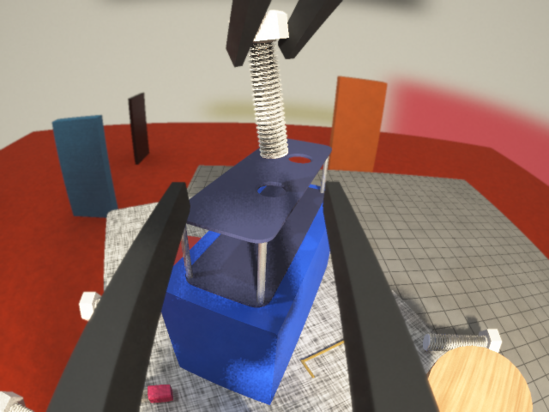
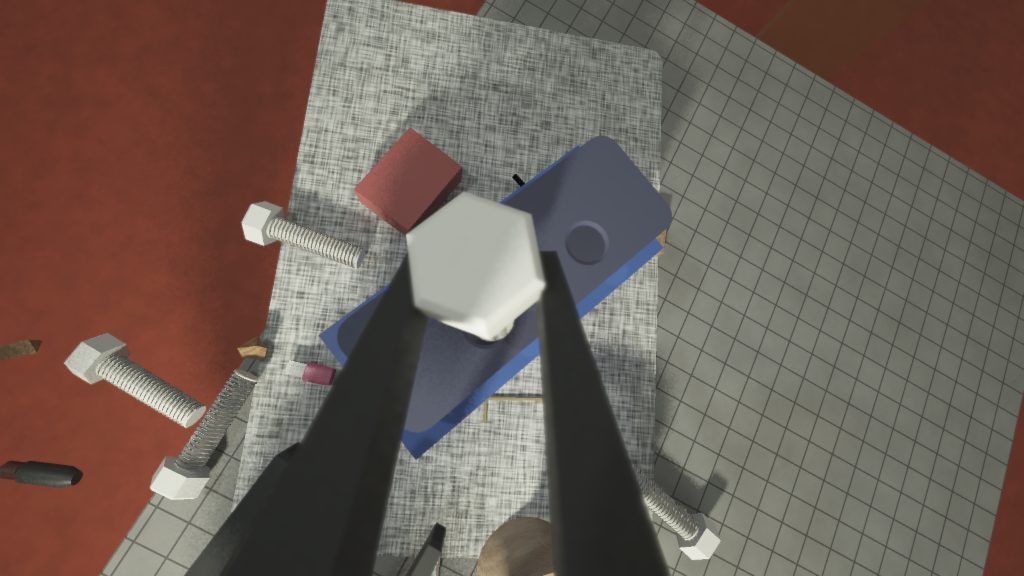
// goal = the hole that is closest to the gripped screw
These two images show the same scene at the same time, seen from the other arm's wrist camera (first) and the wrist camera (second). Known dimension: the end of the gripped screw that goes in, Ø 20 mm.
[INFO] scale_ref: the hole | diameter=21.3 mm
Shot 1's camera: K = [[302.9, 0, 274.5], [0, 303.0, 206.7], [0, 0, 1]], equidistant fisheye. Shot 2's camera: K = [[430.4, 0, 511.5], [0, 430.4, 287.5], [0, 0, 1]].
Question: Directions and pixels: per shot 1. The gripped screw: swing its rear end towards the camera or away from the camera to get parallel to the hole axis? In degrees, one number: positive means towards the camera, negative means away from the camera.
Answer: -1.4
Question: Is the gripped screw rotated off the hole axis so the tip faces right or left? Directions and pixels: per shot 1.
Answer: right
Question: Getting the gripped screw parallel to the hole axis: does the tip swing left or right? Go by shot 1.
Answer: left
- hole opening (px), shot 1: x=272, y=189
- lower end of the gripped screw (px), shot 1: x=274, y=153
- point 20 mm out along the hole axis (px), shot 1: x=273, y=163
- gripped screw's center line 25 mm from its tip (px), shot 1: x=270, y=119
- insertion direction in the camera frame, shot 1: [-0.05, 0.87, 0.50]
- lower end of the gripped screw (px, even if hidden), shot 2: x=491, y=319
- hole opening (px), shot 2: x=485, y=324
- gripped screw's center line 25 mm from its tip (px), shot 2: x=489, y=309
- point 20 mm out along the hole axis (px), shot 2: x=489, y=320
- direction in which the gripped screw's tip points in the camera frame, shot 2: [0.00, 0.23, 0.97]
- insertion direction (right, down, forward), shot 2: [-0.15, 0.17, 0.97]
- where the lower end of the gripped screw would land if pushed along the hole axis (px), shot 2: x=486, y=324
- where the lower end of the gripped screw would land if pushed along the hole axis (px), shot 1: x=272, y=189
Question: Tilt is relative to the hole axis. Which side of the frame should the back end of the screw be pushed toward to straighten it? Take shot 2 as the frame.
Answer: Right
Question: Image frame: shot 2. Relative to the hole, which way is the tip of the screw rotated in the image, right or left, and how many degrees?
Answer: Right, 8.6 degrees
